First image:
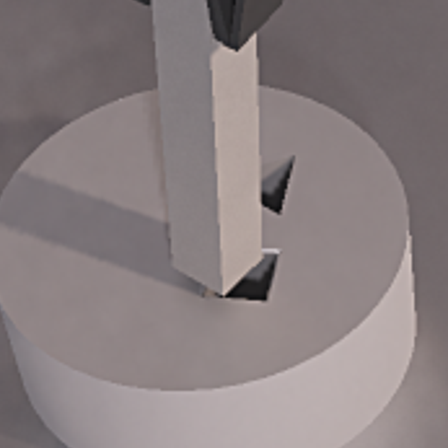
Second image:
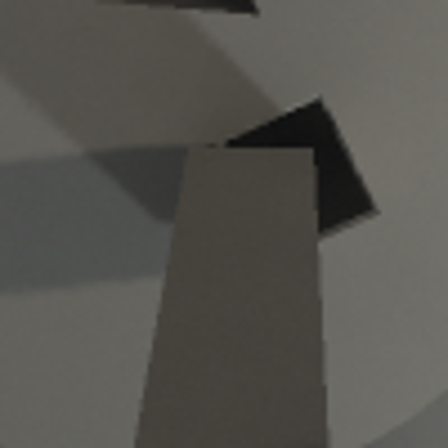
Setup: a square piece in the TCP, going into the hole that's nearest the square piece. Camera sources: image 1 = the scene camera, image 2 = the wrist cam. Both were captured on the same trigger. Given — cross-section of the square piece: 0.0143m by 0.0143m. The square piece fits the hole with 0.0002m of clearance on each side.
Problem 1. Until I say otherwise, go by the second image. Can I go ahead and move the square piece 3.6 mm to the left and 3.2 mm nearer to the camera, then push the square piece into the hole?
No. That move goes the wrong way. Swing the square piece's back end 4° to the left and 3° further from the camera, pivoting on its leading end. Roll it 26° anticlockwise, as seen from its back end. Move the square piece 3.6 mm to the right and 3.2 mm nearer to the camera. Then slide it straight in.
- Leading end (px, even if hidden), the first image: [217, 265]
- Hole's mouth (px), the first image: [239, 272]
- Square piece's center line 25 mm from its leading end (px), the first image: [213, 185]
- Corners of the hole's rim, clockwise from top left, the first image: [214, 245], [277, 251], [265, 299], [201, 293]
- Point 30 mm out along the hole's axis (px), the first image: [223, 175]
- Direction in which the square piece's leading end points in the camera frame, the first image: [-0.07, 0.53, 0.84]
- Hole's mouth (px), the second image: [289, 182]
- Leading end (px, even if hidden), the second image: [252, 206]
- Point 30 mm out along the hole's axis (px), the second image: [266, 290]
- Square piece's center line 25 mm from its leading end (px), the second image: [247, 287]
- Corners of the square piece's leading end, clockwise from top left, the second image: [197, 154], [304, 154], [304, 256], [201, 256]
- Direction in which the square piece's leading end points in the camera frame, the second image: [-0.02, -0.52, 0.85]
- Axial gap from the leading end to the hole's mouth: 1.8 mm
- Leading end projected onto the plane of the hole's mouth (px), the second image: [253, 200]
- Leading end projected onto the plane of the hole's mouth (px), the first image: [218, 271]
